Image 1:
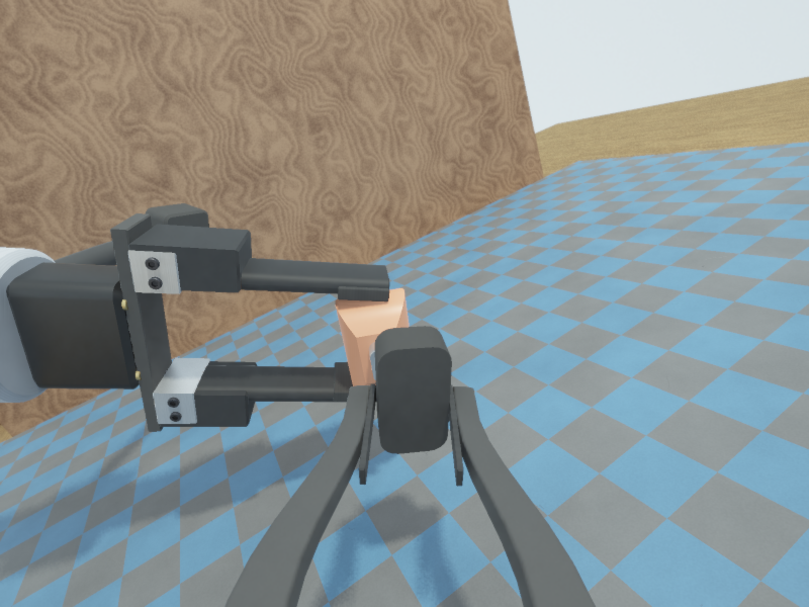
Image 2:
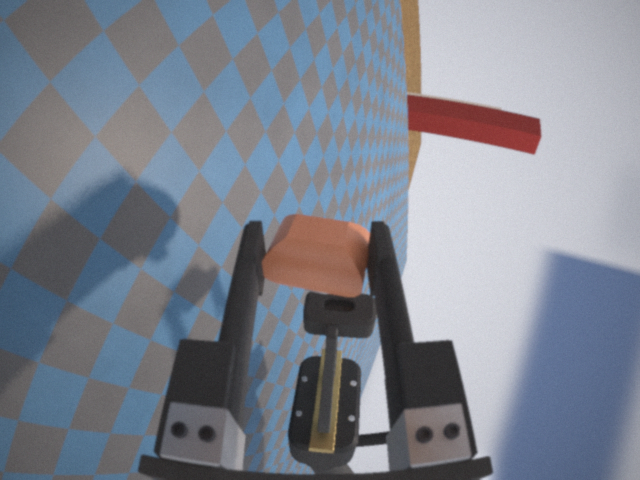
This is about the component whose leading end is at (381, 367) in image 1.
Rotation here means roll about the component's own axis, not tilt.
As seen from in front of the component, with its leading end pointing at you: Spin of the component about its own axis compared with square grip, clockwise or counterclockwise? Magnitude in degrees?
13° counterclockwise
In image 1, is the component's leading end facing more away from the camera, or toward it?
toward
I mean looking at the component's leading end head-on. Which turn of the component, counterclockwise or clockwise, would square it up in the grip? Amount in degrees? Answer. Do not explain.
13° clockwise
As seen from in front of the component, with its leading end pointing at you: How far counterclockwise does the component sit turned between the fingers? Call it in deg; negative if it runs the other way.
+13
